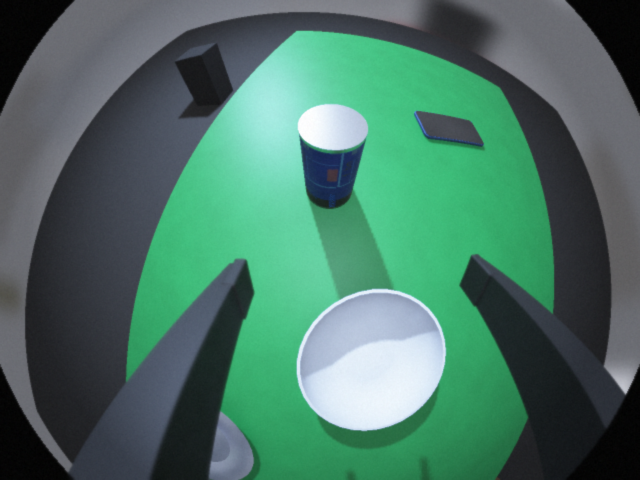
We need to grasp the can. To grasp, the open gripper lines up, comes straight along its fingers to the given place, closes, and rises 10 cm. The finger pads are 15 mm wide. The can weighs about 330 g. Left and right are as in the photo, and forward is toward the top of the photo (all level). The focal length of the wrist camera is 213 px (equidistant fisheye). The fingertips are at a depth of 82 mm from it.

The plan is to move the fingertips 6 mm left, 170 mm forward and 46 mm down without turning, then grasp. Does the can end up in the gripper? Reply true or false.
false

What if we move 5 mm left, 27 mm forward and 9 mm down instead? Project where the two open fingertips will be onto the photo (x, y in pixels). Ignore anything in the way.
[251, 222] and [439, 222]

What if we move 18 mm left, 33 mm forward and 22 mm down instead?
[237, 220] and [405, 218]
